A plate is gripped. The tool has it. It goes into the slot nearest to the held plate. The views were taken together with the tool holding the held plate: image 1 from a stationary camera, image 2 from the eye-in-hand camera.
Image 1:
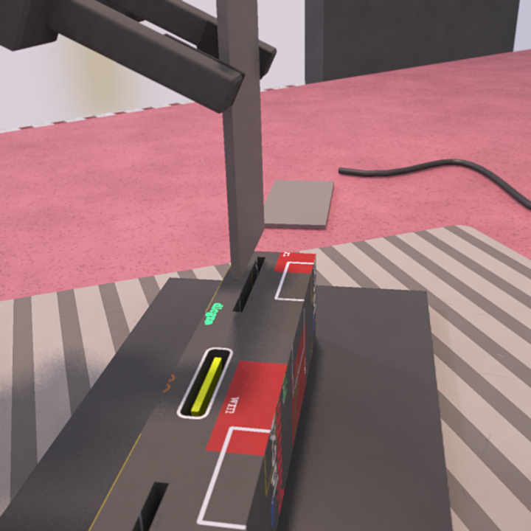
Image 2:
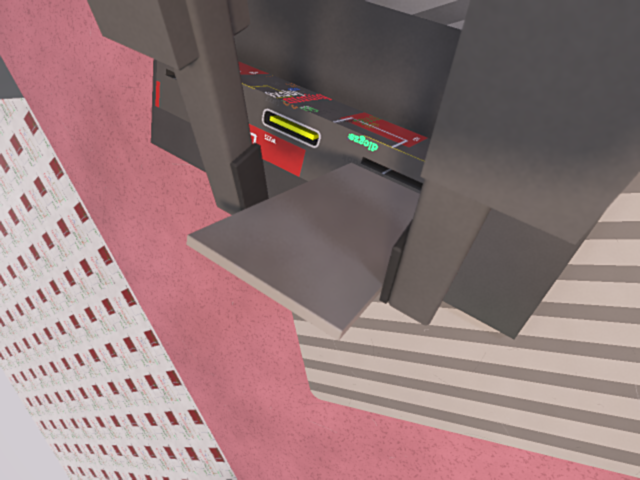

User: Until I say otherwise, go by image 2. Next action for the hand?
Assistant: It's lined up and straight, so push it straight in.
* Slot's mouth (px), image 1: (250, 282)
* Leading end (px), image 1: (249, 252)
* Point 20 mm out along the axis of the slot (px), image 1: (248, 227)
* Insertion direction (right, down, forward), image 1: [0.03, 0.90, 0.42]
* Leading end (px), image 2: (397, 187)
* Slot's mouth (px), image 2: (407, 180)
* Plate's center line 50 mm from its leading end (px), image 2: (335, 230)
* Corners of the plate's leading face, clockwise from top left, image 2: (351, 162), (450, 207), (447, 214), (349, 168)
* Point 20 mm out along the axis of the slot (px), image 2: (388, 193)
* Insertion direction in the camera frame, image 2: [0.50, -0.35, 0.79]
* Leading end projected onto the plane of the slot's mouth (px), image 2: (407, 180)
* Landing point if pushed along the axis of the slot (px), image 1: (250, 282)
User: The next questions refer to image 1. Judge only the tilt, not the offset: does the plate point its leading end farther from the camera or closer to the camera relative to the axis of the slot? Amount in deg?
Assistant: 0°
